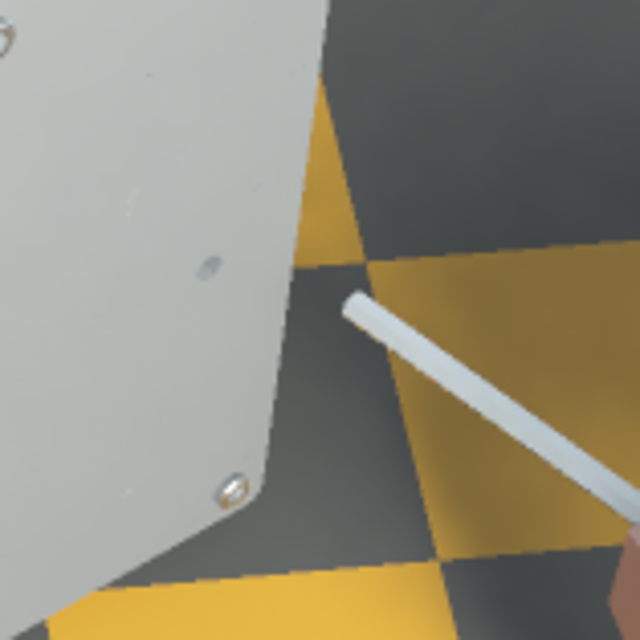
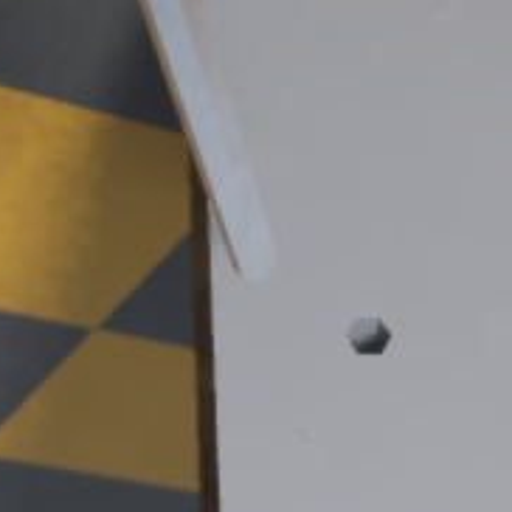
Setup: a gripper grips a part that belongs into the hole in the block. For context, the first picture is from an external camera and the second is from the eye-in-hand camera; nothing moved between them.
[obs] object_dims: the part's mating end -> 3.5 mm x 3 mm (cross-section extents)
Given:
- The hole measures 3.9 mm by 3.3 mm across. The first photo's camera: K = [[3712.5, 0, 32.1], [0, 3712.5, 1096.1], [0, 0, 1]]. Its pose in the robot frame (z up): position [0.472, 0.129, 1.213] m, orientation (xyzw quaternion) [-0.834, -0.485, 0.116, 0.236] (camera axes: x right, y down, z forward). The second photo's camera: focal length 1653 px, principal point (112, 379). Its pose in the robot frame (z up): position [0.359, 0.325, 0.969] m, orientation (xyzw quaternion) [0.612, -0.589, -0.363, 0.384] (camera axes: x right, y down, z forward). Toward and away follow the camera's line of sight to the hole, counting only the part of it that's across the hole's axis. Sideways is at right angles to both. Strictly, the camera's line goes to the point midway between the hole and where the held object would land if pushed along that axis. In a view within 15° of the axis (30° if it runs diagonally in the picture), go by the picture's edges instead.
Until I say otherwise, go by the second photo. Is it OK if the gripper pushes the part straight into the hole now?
Not yet. Swing the part's rear end 10° right, pivoting on its tip. Shift the part 9.3 mm right and 1.7 mm away from the camera. Then push it straight in.
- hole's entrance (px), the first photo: (209, 268)
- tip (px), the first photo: (350, 303)
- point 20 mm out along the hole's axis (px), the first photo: (322, 382)
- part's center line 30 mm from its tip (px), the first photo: (560, 454)
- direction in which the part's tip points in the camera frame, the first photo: [-0.72, -0.61, 0.33]
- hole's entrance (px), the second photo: (368, 336)
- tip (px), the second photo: (255, 263)
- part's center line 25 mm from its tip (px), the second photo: (191, 67)
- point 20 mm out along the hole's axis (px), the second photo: (389, 205)
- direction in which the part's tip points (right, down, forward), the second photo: [0.23, 0.42, 0.88]
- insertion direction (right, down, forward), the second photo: [0.07, 0.44, 0.90]
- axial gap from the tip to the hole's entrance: 13.2 mm
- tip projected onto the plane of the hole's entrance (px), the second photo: (253, 344)
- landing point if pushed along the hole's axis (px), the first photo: (276, 229)

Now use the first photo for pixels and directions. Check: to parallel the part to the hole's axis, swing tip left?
no

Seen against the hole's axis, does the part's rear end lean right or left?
right
